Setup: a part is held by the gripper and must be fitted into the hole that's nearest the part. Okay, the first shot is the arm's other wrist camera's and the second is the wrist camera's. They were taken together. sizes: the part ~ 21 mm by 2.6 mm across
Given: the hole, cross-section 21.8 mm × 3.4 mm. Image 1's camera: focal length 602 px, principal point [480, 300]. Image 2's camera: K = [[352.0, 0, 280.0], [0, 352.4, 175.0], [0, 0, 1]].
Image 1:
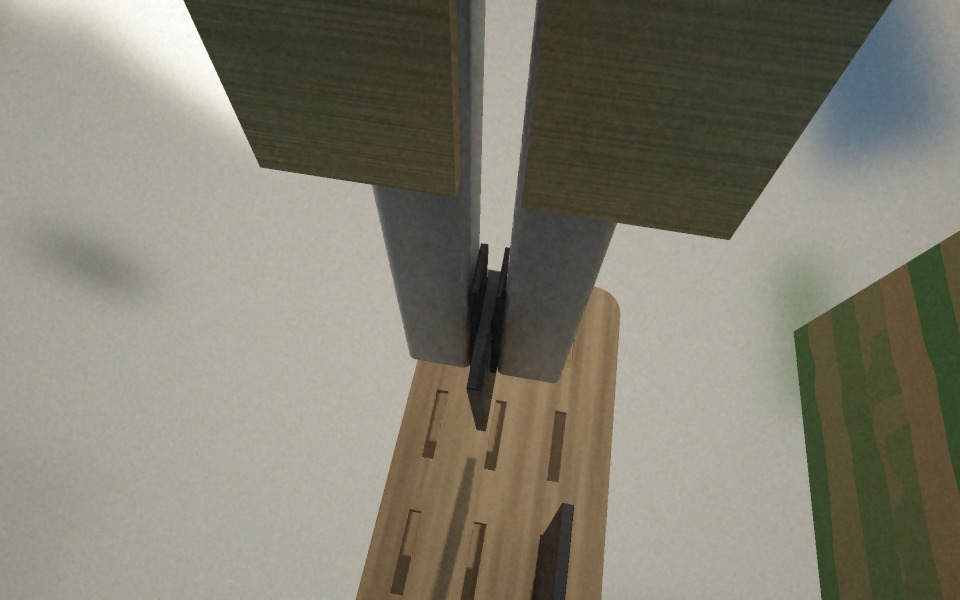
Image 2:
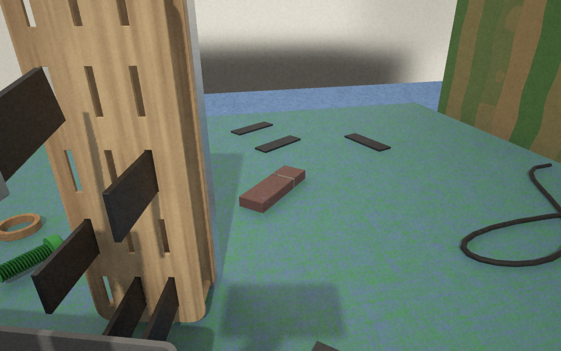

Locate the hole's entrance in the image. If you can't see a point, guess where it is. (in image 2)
[93, 92]
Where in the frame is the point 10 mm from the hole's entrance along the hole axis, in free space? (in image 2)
[81, 98]
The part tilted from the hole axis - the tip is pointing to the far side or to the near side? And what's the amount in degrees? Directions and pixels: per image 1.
Far side, 14 deg
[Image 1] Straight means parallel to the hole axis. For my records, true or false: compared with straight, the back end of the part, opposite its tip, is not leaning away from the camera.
True
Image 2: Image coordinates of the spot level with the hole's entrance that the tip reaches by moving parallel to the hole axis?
[82, 83]
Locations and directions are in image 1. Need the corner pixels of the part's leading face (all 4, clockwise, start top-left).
[489, 355], [499, 356], [486, 431], [476, 430]
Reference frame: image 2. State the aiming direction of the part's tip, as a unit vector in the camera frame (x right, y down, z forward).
[0.02, -0.63, 0.78]
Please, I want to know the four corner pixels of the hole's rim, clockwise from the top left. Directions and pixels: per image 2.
[83, 66], [91, 66], [103, 117], [95, 117]
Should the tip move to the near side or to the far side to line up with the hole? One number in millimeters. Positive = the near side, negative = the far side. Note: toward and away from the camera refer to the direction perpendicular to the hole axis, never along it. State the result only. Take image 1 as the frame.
4.1
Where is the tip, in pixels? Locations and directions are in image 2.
[51, 94]
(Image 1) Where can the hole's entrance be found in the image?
[495, 434]
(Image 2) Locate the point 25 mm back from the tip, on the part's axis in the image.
[9, 131]
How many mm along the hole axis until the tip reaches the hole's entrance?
21.8 mm
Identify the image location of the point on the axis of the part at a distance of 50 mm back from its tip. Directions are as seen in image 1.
[486, 353]
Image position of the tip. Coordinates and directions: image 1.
[487, 392]
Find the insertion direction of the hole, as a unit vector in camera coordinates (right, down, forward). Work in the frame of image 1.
[-0.02, 0.52, 0.85]
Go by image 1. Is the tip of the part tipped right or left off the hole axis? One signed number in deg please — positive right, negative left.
1
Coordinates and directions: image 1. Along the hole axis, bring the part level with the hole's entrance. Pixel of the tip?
[485, 420]
